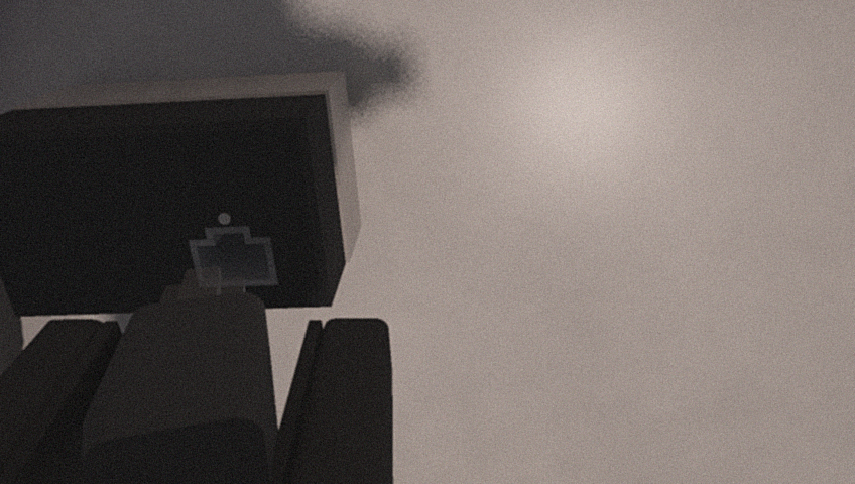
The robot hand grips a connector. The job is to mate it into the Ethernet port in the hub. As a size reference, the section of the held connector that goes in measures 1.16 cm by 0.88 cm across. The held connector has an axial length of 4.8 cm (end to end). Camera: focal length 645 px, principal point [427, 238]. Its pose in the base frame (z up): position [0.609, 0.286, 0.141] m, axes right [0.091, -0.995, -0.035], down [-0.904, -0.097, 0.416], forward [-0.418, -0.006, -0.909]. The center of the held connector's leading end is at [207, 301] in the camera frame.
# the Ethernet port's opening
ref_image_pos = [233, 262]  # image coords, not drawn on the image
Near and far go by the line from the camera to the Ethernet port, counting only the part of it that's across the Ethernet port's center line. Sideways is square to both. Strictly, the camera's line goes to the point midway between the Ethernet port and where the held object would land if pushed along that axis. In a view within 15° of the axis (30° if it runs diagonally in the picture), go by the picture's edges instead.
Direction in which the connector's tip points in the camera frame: [-0.27, -0.24, 0.93]
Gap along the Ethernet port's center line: 13 mm

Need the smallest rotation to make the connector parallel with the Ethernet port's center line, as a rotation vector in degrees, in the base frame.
[-17, -11, 0]

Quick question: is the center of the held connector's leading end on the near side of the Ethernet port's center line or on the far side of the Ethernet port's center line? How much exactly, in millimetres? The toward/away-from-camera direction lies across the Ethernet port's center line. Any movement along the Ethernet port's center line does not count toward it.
0 mm

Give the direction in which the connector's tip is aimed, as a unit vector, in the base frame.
[-0.20, 0.28, -0.94]

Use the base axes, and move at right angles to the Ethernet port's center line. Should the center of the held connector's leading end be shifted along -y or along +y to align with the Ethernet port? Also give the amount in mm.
0 mm

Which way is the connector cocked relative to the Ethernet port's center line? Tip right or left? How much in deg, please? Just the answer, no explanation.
8° left

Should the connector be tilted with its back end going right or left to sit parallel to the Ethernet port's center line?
Left
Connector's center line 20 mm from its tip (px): [200, 352]

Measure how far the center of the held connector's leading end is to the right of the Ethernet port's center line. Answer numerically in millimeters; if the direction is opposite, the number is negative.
0

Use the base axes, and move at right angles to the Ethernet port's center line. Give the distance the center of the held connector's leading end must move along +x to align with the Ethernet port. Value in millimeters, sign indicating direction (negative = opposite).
0

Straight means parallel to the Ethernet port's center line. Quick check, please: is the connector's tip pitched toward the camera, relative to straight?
No

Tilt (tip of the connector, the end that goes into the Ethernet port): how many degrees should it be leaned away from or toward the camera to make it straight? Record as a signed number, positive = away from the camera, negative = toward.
-19°
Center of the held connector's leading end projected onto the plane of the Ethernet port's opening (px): [233, 262]
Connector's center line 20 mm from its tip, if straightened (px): [154, 379]
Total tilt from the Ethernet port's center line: 20°
